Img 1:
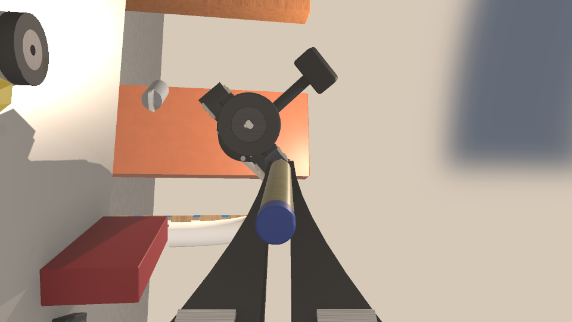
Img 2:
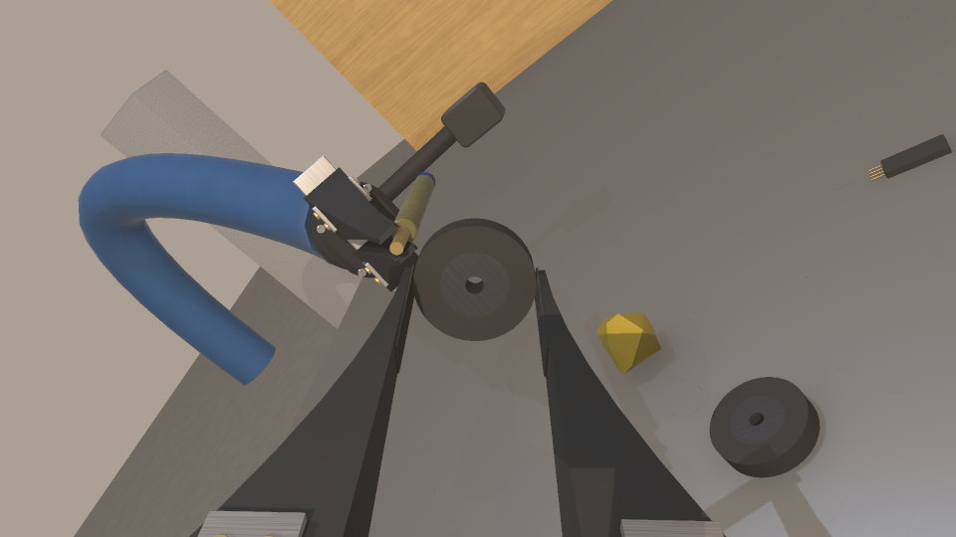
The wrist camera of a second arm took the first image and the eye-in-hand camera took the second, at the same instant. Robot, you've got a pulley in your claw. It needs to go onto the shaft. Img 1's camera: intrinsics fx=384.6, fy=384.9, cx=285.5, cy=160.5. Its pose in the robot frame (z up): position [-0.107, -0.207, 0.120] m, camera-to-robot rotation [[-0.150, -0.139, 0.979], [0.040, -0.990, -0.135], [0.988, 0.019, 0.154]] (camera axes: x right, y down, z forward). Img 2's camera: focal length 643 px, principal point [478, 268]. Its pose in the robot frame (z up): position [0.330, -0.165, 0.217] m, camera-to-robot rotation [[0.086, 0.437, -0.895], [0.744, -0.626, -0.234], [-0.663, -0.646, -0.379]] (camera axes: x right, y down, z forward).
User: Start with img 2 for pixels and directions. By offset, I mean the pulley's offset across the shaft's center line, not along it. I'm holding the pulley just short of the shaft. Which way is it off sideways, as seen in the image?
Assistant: Right.
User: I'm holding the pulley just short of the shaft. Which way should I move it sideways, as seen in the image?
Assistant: Left.
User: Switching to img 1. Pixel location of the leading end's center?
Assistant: [248, 124]
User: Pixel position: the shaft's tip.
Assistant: [281, 163]
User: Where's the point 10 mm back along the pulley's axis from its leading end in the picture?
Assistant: [250, 124]
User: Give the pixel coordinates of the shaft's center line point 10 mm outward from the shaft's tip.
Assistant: [281, 161]
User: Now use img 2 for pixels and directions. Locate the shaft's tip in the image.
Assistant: [396, 248]
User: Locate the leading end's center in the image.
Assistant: [475, 274]
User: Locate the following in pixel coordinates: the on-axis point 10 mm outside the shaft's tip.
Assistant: [392, 257]
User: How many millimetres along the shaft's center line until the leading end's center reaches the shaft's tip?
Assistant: 22 mm
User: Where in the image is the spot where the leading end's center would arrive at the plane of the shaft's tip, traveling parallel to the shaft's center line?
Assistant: [476, 254]
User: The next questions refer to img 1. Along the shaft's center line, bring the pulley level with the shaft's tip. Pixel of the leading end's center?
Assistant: [244, 126]
